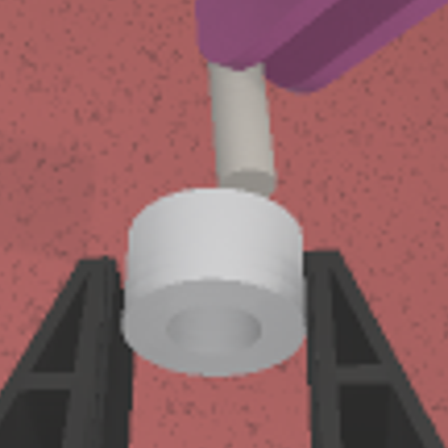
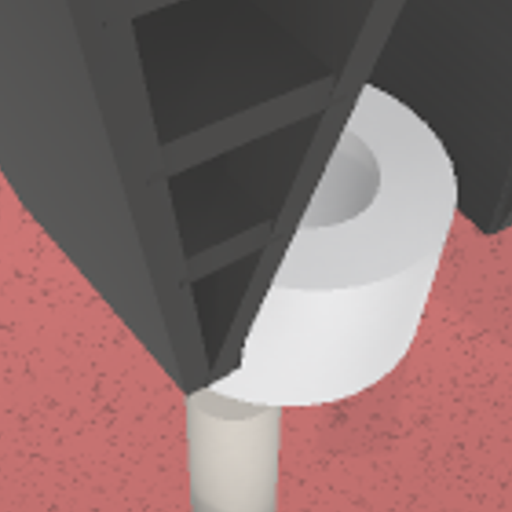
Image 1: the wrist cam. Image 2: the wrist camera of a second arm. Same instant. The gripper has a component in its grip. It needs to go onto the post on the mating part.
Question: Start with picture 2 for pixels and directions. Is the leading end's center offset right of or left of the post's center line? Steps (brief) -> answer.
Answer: Leading end at (275, 290), post at (233, 380)
Gap along the axis ≈ 5.2 mm
Pushed straight on, it lands at (272, 343)
Its miss has a component of 38.5 px right
Scale that way ≈ 16.21 px/mm
Offset = 38.5 / 16.21 = 2.4 mm
Answer: right
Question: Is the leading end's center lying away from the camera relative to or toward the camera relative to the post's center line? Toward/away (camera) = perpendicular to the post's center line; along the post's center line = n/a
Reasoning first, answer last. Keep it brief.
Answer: Picture 2: leading end at (275, 290), post at (233, 380)
Picture 1: leading end at (215, 238), post at (247, 186)
Let g be the gap along the axis, d the offset away from picture 2's camera, and s the offset to the right in picture 2
s ≈ 2.4 mm
In picture 2 it looks 5.3 mm out along the axis: 0.59 g + 0.81 d - 0.02 s = 5.3
In picture 1 it looks 4.7 mm out along the axis: 0.83 g + 0.44 d - 0.35 s = 4.7
Solving: g = 5.2 mm, d = 2.8 mm
Answer: away
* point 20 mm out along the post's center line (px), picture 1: (265, 371)
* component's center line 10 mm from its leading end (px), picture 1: (214, 328)
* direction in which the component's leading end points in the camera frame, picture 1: [0.02, -0.71, 0.70]
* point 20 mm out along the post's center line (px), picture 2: (233, 140)
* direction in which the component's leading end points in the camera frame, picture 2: [-0.10, 0.48, 0.87]
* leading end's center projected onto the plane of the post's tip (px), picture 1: (212, 194)
